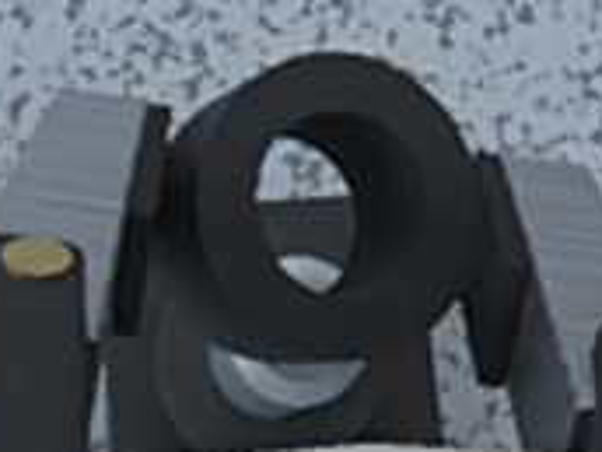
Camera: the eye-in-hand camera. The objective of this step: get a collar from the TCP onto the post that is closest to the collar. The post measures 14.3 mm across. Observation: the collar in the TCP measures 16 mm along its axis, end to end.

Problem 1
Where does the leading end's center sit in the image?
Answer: (278, 220)
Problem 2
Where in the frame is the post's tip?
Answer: (302, 328)
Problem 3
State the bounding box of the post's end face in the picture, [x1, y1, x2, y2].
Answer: [250, 274, 353, 382]
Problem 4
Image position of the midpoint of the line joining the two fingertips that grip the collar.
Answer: (314, 183)
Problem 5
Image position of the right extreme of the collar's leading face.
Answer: (403, 226)
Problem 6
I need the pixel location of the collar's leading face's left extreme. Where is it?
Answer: (145, 214)
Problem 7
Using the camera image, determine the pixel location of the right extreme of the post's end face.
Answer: (353, 328)
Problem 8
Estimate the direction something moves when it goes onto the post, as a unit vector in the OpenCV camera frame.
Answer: [-0.14, 0.38, 0.91]
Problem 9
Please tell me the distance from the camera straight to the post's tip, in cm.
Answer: 15.2 cm
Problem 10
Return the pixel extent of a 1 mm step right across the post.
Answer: 10.0
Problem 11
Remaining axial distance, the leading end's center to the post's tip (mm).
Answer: Hard to tell from nearly end-on: about 1 to 17 mm. A side view would help.
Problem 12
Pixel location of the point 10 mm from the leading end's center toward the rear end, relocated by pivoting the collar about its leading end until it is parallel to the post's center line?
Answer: (294, 200)
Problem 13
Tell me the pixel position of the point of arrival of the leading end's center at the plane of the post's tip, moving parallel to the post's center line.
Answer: (261, 243)
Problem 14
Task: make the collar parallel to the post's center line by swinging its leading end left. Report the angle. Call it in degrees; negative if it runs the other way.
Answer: -12
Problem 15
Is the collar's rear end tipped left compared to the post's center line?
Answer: no
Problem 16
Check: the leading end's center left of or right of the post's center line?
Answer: left
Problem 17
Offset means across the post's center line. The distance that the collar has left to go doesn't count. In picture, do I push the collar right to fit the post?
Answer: Yes
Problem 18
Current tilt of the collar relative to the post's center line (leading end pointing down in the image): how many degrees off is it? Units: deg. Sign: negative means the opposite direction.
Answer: -4
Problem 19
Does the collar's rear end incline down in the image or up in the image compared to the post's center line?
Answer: down
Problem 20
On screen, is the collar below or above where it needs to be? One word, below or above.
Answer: above
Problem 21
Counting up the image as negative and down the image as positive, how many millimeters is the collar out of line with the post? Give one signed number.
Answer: -8.1 mm
